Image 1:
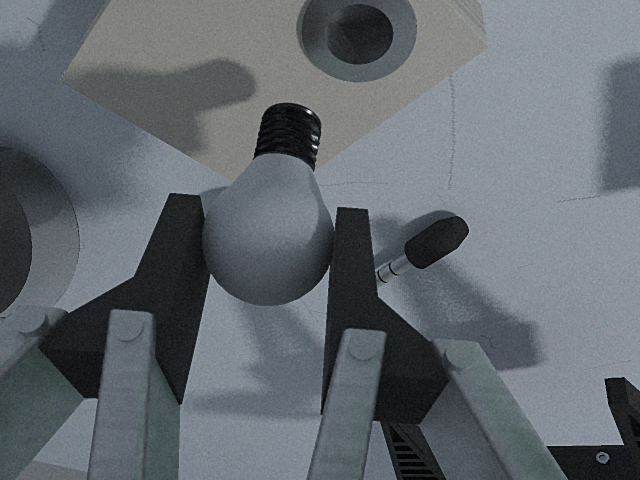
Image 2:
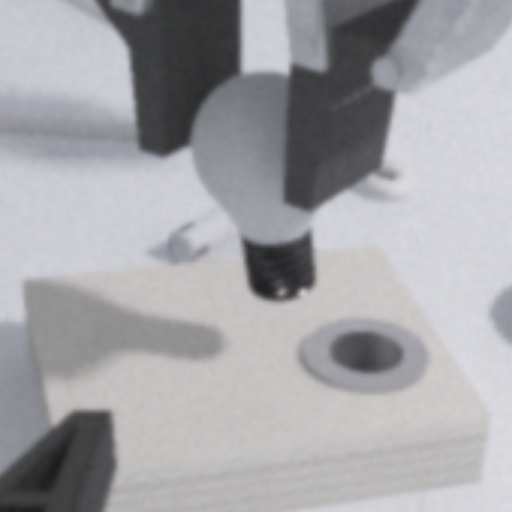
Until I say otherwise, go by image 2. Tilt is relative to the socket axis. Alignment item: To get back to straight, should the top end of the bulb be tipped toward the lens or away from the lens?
The top end should be tipped 5.3° away from the lens.
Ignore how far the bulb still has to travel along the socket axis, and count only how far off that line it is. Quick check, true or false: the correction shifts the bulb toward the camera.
False
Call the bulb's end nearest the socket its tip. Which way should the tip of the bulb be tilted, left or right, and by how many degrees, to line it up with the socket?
Left, 7.6 degrees
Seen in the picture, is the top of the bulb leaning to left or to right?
left
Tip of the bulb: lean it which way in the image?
Left
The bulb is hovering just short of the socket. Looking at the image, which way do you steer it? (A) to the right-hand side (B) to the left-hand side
A
